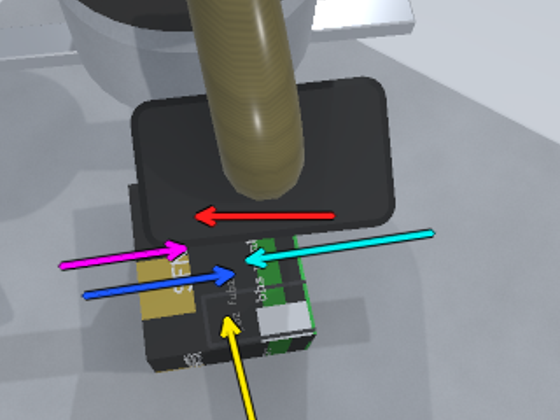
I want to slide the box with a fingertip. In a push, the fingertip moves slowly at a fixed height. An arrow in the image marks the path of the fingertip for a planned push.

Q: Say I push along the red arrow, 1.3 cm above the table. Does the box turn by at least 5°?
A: Yes.

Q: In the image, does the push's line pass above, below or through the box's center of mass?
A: Above it

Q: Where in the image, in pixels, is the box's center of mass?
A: (218, 267)

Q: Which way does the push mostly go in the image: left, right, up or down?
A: left
